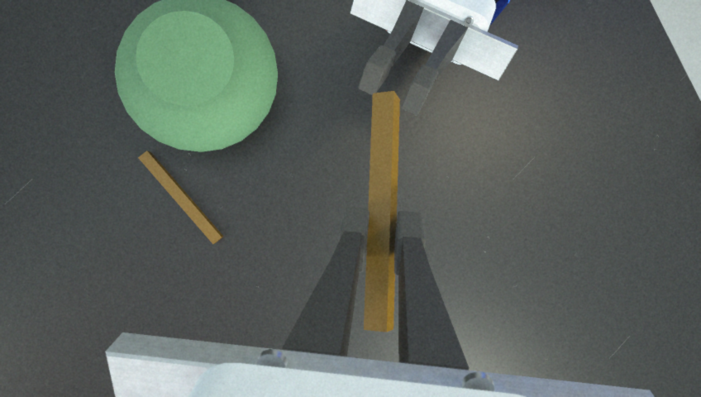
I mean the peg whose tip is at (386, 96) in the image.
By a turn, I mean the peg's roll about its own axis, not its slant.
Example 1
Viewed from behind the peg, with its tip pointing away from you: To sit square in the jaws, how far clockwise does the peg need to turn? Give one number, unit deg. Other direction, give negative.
18
